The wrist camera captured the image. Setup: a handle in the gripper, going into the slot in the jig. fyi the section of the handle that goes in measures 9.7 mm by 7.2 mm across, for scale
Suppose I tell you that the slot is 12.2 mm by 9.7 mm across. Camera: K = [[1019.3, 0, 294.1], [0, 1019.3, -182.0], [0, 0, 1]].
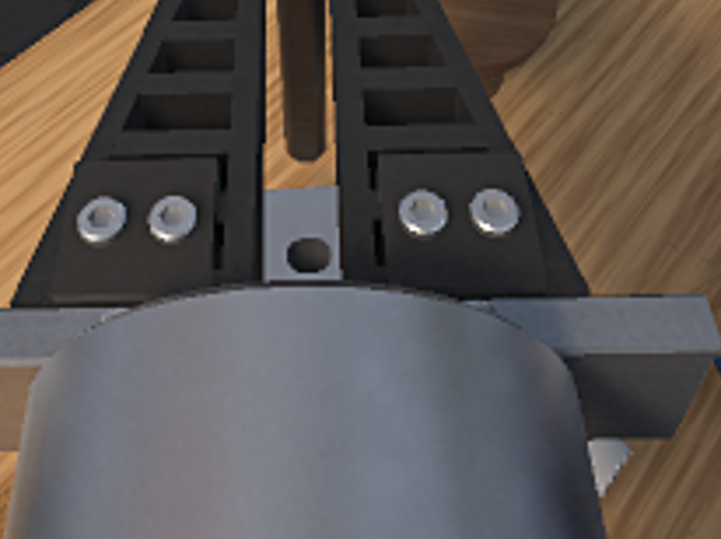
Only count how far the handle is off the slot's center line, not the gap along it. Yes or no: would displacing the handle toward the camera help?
No
